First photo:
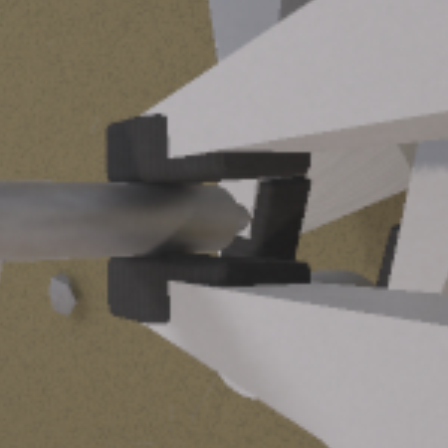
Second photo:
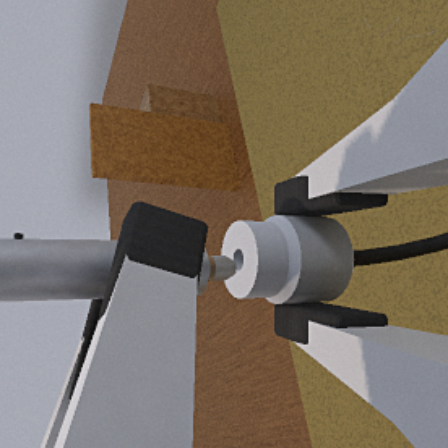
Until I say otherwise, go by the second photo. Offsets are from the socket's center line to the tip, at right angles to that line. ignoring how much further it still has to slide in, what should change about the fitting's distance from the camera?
make it farther

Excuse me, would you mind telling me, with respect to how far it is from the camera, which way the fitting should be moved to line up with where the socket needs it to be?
Farther from the camera

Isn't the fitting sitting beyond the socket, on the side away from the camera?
No

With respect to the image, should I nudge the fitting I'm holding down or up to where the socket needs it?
up
